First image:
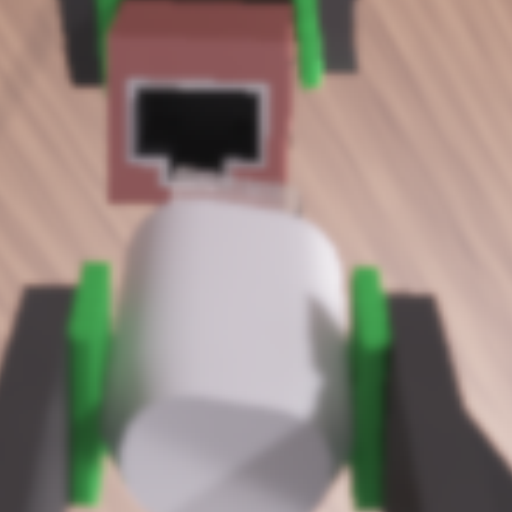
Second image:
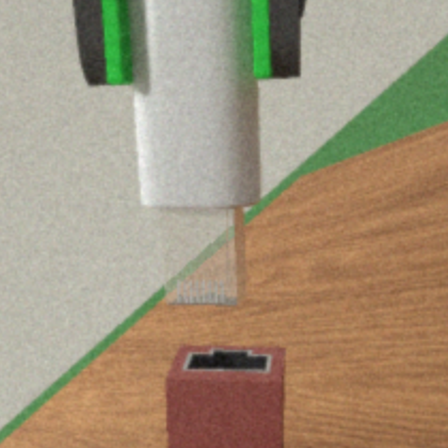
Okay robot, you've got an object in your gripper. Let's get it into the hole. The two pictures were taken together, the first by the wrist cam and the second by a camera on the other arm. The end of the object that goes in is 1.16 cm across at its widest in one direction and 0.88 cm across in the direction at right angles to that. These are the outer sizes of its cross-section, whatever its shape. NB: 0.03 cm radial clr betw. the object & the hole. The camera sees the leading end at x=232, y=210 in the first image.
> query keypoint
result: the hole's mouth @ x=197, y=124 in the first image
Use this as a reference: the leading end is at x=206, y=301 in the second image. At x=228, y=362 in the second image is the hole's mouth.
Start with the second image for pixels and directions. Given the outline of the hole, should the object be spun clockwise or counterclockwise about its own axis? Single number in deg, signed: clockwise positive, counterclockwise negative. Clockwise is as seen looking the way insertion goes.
-9
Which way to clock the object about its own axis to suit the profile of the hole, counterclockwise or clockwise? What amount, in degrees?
counterclockwise, 9 deg
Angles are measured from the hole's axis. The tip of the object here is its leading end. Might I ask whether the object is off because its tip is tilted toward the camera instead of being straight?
Yes
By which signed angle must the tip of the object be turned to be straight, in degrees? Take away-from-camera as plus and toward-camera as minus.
+3°
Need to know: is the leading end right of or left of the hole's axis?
left
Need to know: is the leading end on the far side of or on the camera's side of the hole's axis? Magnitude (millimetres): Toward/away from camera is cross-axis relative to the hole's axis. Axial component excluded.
far side, 6.2 mm
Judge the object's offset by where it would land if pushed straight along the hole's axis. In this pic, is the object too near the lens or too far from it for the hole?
Too far
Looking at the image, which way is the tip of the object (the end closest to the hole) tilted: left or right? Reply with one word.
right
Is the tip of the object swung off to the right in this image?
Yes.
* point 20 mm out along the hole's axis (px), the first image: x=182, y=186
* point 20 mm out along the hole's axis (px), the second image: x=227, y=234
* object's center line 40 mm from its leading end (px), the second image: x=193, y=27
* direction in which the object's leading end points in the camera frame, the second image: [0.04, 0.93, 0.36]
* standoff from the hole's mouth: 8.2 mm
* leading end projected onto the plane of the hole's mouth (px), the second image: x=207, y=350
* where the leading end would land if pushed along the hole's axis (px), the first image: x=236, y=183
